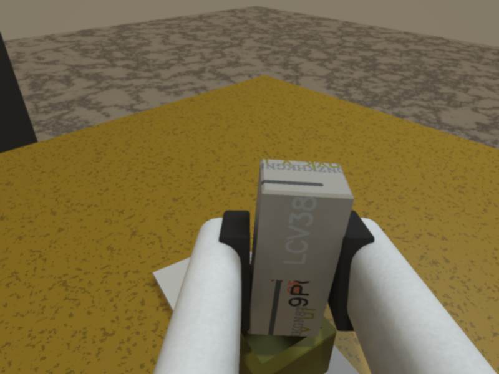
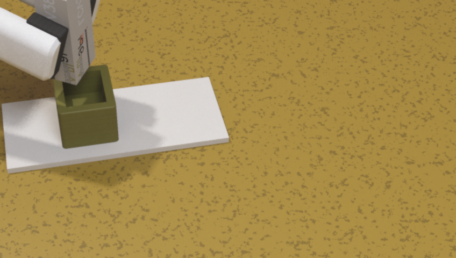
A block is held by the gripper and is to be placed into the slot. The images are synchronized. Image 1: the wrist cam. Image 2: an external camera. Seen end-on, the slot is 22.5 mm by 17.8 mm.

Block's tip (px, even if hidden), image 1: (280, 314)
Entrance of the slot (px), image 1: (276, 323)
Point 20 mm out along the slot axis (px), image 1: (279, 280)
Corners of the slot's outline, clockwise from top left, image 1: (231, 319), (287, 290), (321, 327), (262, 364)
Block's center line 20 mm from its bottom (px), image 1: (289, 264)
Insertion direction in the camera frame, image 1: [-0.01, 0.83, 0.55]
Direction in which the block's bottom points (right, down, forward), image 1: [-0.07, 0.85, 0.53]
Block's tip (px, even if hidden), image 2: (70, 67)
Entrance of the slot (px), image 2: (83, 88)
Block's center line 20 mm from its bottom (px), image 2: (66, 33)
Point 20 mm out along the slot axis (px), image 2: (79, 52)
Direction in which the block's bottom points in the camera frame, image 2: [-0.03, 0.69, 0.73]
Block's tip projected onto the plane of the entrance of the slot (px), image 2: (73, 86)
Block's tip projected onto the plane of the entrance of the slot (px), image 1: (278, 337)

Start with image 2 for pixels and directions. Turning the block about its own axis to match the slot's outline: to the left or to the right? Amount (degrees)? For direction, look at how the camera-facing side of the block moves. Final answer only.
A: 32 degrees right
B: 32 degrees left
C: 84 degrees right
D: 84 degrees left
A

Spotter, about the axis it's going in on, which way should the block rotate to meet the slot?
Counterclockwise

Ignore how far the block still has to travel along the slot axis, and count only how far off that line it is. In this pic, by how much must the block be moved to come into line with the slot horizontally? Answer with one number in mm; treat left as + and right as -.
-4.5 mm

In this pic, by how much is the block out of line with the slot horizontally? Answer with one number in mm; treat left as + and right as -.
+4.5 mm

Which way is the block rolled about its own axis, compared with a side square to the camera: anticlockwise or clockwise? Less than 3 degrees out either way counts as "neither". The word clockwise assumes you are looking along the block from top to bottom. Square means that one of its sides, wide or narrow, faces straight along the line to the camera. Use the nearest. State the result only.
Clockwise

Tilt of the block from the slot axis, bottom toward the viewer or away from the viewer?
Away

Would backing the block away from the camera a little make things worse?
Yes

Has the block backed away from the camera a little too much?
Yes

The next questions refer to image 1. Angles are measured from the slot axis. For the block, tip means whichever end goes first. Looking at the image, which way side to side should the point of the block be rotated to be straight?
Right
